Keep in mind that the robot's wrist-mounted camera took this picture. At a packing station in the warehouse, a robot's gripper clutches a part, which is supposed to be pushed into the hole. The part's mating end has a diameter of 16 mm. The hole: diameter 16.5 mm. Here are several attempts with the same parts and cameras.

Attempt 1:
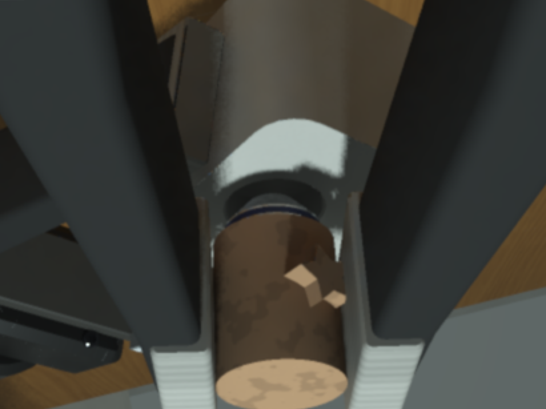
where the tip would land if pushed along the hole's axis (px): (270, 200)

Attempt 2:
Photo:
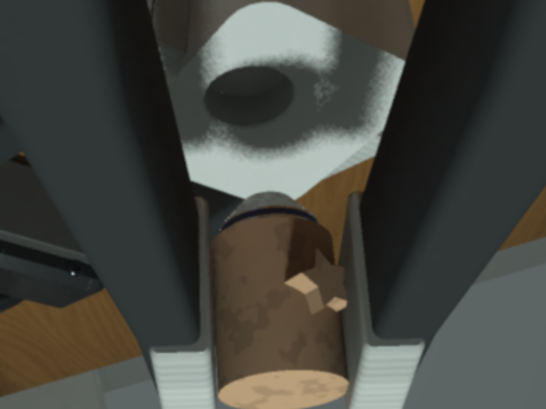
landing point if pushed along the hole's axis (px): (252, 79)

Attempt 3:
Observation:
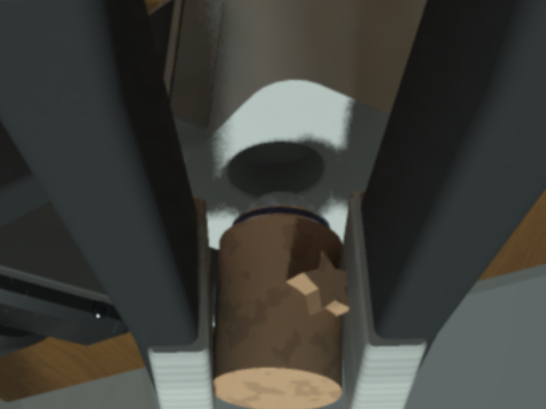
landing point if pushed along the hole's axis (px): (279, 166)

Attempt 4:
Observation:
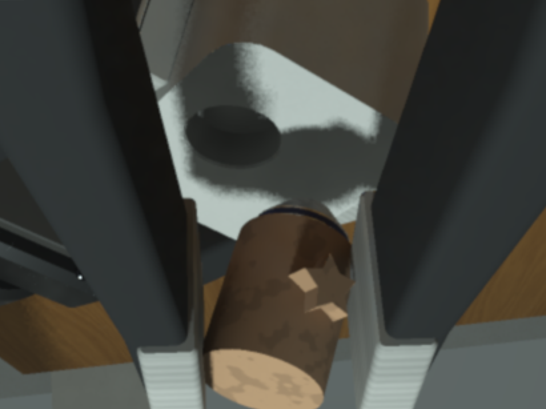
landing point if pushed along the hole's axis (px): (313, 153)

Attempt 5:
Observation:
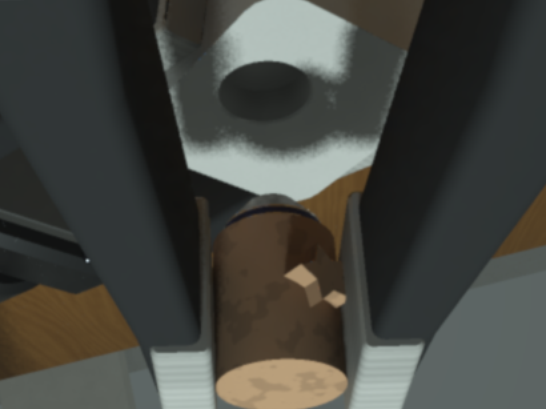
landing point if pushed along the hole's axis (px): (264, 93)

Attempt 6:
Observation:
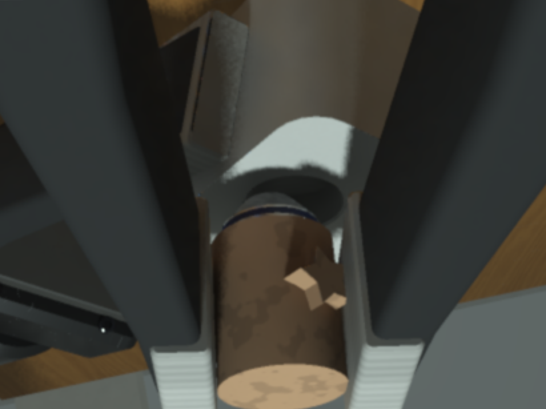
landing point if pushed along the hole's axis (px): (268, 196)

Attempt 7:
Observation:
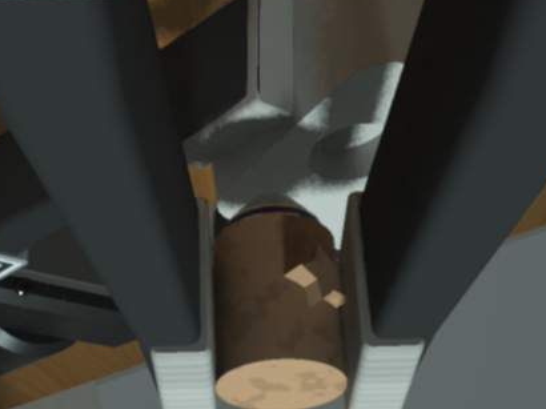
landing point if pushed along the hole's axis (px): (261, 154)

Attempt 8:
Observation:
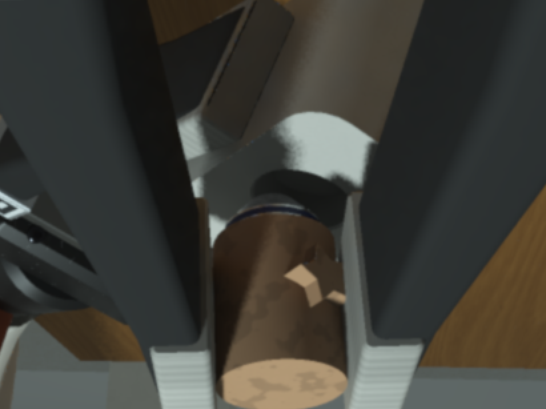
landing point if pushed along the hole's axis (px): (274, 197)
